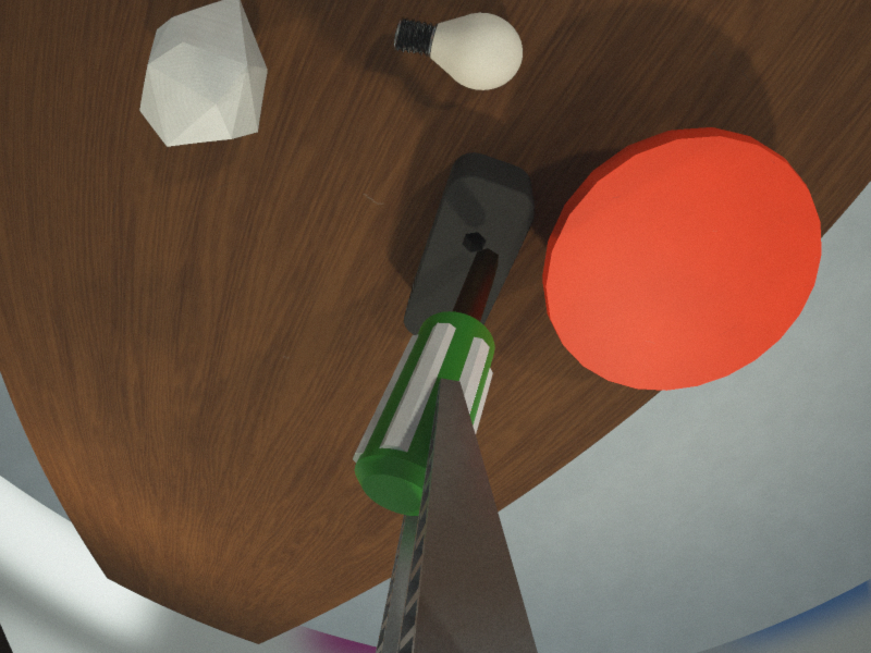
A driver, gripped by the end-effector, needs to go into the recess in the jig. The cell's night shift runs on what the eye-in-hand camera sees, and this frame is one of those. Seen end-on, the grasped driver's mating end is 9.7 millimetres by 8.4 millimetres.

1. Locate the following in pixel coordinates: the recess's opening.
(474, 242)

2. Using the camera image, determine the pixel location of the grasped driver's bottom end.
(487, 258)

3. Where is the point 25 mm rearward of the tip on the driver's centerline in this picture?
(474, 294)

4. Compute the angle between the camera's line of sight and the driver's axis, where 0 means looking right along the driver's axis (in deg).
33

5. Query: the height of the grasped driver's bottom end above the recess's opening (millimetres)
12.9

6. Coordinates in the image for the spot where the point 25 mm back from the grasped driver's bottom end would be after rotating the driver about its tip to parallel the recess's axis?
(485, 296)

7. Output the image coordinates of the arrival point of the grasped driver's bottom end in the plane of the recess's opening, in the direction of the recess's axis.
(488, 241)

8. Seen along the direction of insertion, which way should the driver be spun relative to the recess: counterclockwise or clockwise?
It should be spun clockwise.

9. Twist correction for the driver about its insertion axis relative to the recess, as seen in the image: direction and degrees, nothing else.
clockwise 19°

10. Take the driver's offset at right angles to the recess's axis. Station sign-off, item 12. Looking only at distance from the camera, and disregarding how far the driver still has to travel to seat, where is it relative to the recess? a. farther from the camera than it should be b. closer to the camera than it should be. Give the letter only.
b

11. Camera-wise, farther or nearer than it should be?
Nearer

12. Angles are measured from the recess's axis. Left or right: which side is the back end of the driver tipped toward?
Left

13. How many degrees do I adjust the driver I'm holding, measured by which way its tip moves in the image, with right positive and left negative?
-9°
